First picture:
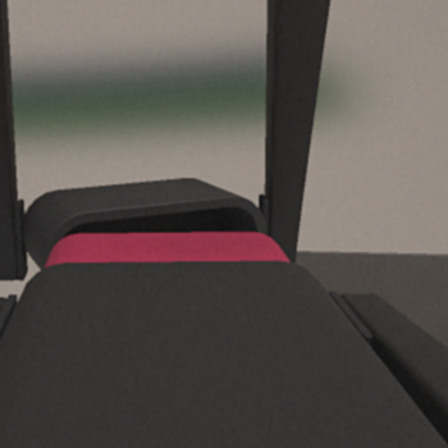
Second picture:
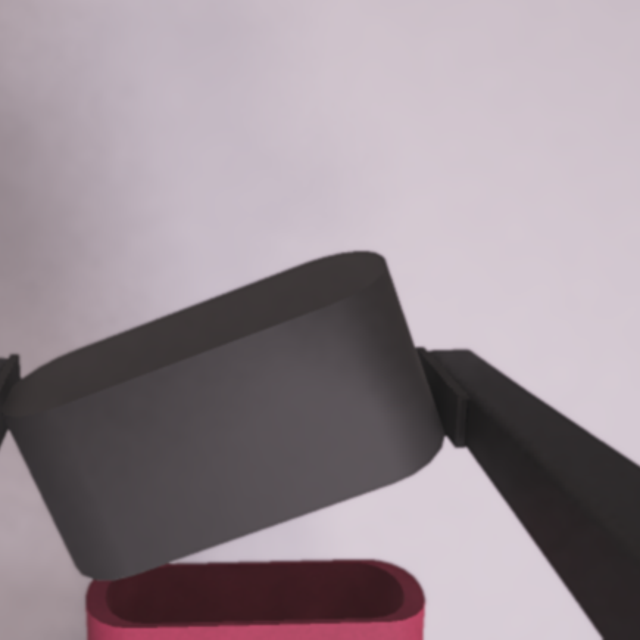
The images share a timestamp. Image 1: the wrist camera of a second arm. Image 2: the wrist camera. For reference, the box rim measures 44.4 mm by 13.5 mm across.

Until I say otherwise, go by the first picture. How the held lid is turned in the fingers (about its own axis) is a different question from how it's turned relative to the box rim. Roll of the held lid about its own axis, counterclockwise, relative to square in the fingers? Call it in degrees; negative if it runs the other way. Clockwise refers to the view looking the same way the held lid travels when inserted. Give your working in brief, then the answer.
Across its leading end, its midline runs from (161, 203) to (162, 289)
Square in the fingers, that would run from (161, 203) to (162, 289)
So it's rolled about 0°
=> 0
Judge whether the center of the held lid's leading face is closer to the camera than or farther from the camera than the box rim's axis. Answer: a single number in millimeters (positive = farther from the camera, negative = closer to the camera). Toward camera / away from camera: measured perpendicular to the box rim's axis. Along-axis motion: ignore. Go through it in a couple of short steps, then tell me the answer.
The first picture: leading end at (162, 247), box rim at (165, 267)
The second picture: leading end at (254, 490), box rim at (254, 591)
Let g be the gap along the axis, d the offset away from the first picture's camera, and s the offset to the right in the first picture
s ≈ 0.0 mm
In the first picture it looks 4.2 mm out along the axis: 0.31 g - 0.95 d = 4.2
In the second picture it looks 11.9 mm out along the axis: 0.82 g + 0.58 d - 0.01 s = 11.9
Solving: g = 14.3 mm, d = 0.3 mm
=> 0.3
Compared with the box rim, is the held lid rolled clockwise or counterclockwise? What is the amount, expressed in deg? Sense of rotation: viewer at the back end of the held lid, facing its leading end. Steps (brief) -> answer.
Across its leading end, its midline runs from (161, 203) to (162, 289)
Matched to the box rim, that would run from (162, 203) to (162, 289)
So it's rolled about 1° clockwise
=> 1 deg clockwise
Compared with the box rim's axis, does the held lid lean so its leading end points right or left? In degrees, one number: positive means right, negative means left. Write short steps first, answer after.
Leading end at (162, 247)
20 mm back along its center line: (129, 225)
If it were straight, that would be at (158, 223)
The difference has a component of 29.5 px left
At about 4.26 px/mm, that's 29.5 / 4.26 = 6.9 mm
Its back end leans asin(6.9 / 20) = 20° that way, so its leading end points right
=> 20
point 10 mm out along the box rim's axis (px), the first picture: (163, 252)
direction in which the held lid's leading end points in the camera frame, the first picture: [0.34, 0.21, -0.92]
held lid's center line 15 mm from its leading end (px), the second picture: (212, 388)
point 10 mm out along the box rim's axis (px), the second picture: (254, 523)
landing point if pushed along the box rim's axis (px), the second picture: (253, 590)
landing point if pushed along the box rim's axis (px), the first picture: (165, 268)
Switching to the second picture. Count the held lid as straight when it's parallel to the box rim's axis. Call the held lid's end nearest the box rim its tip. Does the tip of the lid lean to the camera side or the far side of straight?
It leans to the far side, by 3°.
